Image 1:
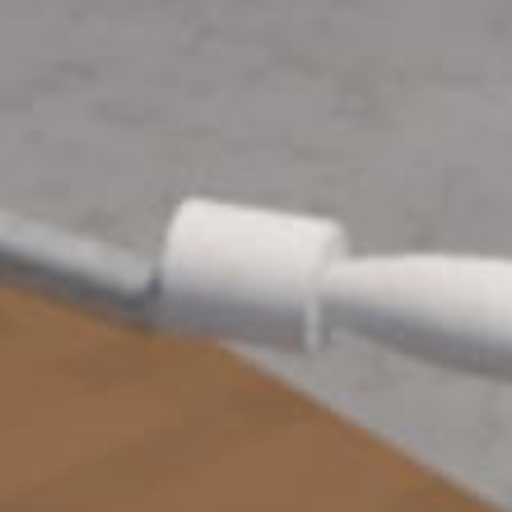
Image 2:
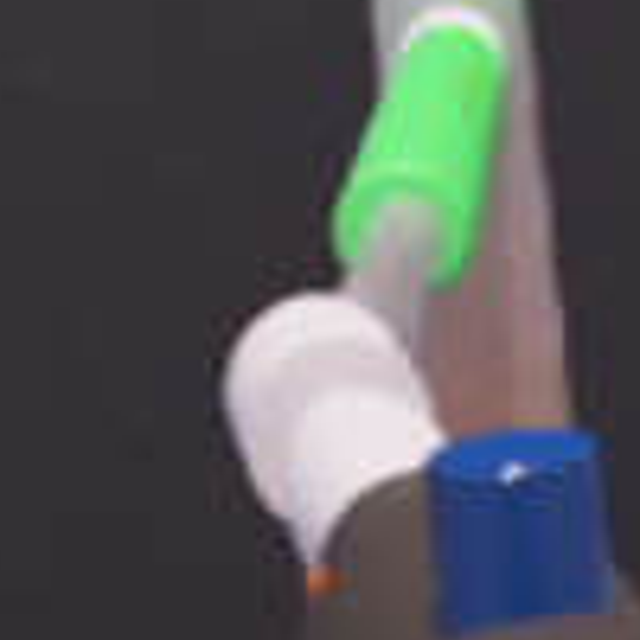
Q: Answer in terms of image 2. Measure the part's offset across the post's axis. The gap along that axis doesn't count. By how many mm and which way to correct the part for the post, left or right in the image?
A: 3 mm right
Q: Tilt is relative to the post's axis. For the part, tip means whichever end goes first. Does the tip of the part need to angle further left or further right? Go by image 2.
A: Further right
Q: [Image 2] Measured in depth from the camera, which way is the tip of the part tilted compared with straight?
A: Away from the camera
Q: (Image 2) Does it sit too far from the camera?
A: No.
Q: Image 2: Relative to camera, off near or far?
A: Near
